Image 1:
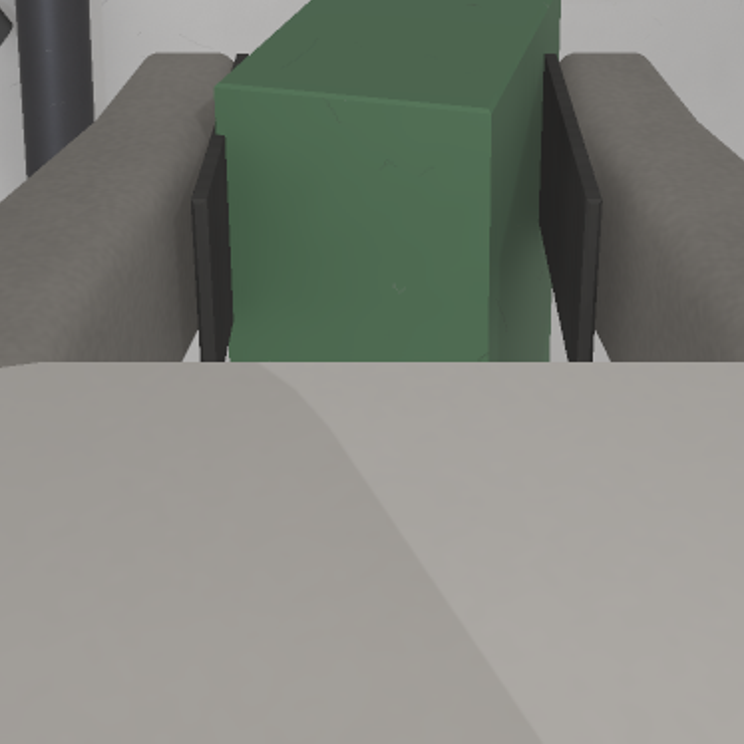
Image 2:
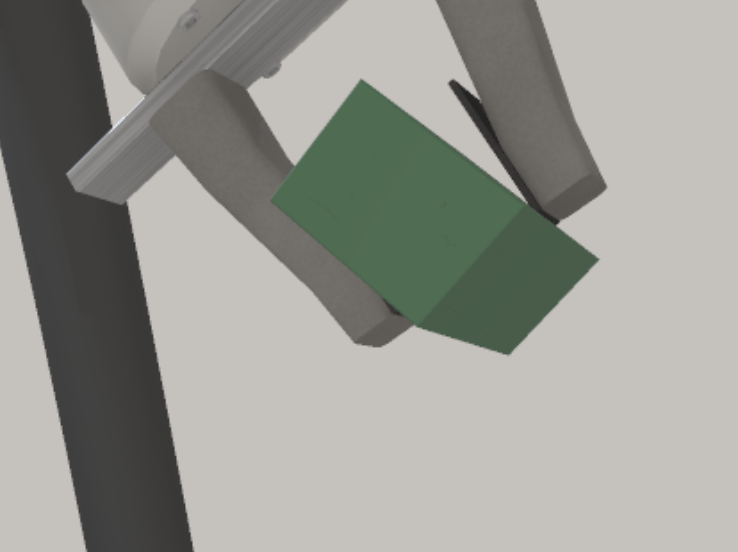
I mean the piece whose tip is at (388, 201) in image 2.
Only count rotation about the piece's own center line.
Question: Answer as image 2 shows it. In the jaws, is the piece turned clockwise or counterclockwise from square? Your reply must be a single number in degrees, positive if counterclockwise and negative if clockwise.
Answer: 16
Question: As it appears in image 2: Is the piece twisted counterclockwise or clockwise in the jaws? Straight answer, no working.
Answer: counterclockwise
